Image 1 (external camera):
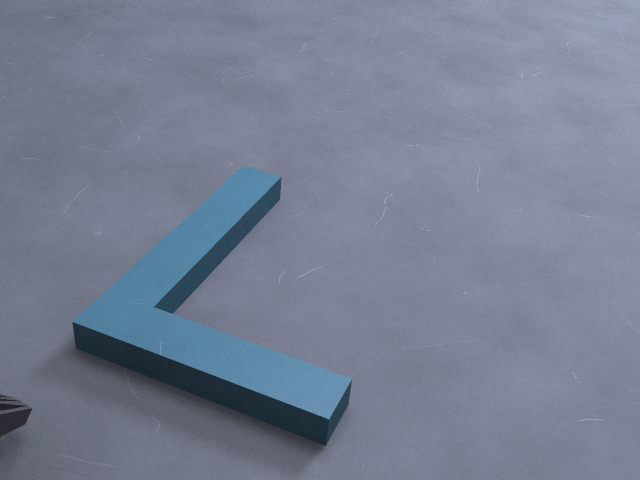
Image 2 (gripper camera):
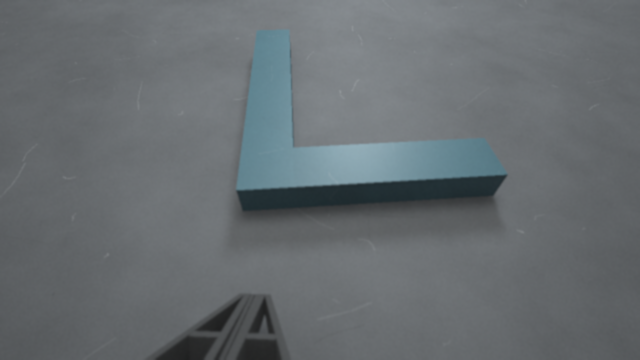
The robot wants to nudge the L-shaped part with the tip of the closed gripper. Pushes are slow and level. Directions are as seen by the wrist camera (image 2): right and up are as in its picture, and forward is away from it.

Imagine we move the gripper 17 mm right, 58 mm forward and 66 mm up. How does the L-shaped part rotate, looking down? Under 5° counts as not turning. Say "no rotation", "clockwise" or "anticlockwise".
no rotation
